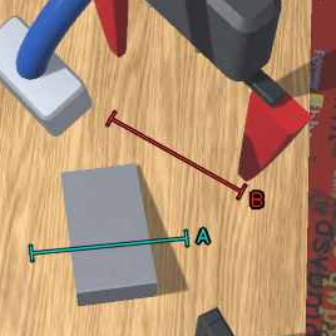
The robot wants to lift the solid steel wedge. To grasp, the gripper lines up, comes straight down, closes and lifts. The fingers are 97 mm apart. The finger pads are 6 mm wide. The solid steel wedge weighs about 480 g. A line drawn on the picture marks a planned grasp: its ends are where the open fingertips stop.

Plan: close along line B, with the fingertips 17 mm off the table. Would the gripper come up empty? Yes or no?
Yes
